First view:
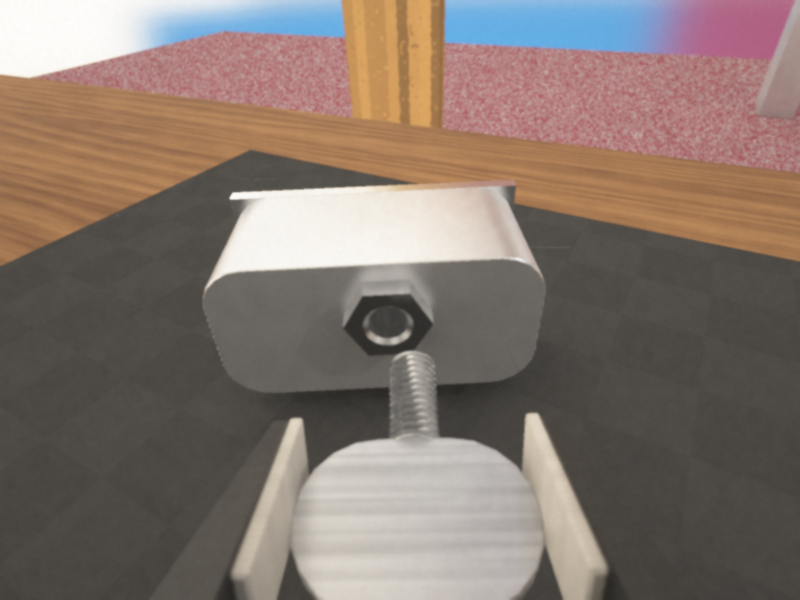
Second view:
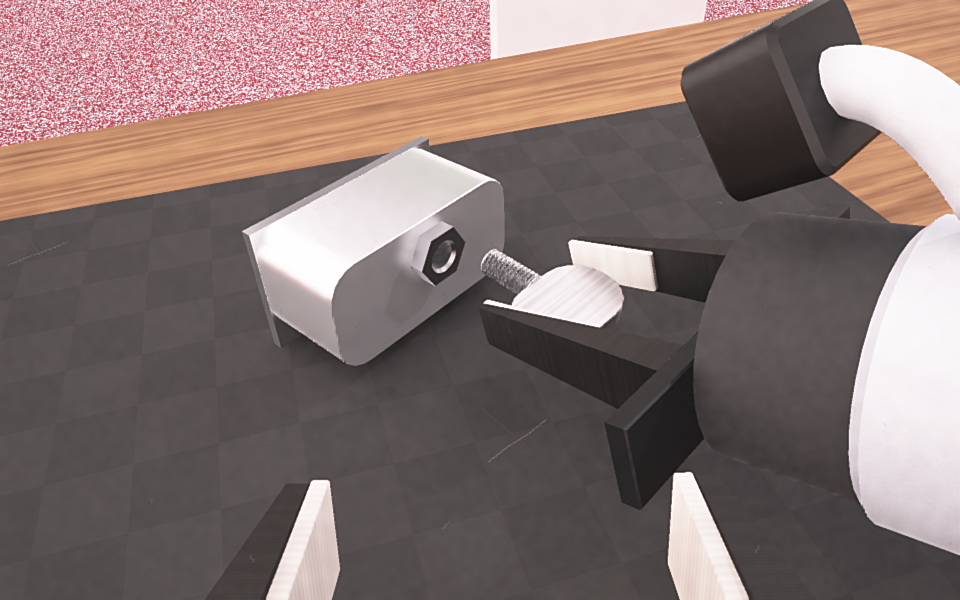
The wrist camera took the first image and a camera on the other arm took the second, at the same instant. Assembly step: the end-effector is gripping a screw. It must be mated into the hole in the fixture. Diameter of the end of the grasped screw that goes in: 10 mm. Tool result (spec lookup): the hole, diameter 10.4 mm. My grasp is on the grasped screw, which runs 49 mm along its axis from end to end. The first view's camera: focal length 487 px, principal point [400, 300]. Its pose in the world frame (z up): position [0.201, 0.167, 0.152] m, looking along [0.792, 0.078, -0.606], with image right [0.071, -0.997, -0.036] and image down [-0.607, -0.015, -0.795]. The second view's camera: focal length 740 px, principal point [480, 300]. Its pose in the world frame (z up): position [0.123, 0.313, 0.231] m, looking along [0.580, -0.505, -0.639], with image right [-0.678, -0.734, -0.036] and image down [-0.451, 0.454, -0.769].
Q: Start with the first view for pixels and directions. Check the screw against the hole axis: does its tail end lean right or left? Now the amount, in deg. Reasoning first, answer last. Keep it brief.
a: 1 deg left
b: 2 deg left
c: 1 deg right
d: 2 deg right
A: Tip at [412, 365]
30 mm back along its center line: [415, 497]
If it were straight, that would be at [421, 489]
The difference has a component of 6.2 px left
At about 5.75 px/mm, that's 6.2 / 5.75 = 1.1 mm
Its tail end leans asin(1.1 / 30) = 2° that way, so its tip points right
Answer: b
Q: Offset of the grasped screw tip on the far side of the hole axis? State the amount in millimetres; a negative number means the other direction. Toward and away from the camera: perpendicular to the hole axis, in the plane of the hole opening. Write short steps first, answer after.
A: The first view: tip at [412, 365], hole at [388, 326]
The second view: tip at [489, 260], hole at [444, 256]
Let g be the gap along the axis, d the offset away from the first view's camera, and s the offset to the right in the first view
s ≈ 5.2 mm
In the first view it looks 8.7 mm out along the axis: 0.65 g + 0.76 d - 0.02 s = 8.7
In the second view it looks -5.9 mm across the axis (down is positive): 0.69 d - 0.73 s = -5.9
Solving: g = 17.1 mm, d = -3.0 mm
Answer: -3.0
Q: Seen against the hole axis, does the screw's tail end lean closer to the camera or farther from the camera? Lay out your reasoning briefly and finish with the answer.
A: If it were straight, the screw would be seen about 45° from end-on
It's seen about 50° from end-on
Its tail end leans 50 - 45 = 5° farther from the camera, so its tip points closer to the camera
Answer: Farther
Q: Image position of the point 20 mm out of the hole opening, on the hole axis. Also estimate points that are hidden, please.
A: [389, 384]
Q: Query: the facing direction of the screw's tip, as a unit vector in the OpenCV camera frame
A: [0.00, -0.67, 0.74]
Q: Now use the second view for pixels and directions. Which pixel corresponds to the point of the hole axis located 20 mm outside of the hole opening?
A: [485, 277]
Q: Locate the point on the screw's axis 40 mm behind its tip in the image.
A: [580, 317]
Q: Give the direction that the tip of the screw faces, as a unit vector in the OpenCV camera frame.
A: [-0.73, -0.48, 0.49]
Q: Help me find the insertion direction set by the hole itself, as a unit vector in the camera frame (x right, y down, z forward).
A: [-0.75, -0.40, 0.52]
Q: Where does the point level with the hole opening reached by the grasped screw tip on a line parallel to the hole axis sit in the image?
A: [453, 243]
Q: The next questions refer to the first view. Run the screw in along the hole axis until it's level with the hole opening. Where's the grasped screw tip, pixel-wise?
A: [408, 315]
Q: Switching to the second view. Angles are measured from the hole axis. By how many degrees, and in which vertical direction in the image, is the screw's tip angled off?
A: 5° up
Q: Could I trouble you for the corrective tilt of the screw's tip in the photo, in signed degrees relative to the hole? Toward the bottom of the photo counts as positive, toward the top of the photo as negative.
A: +5°
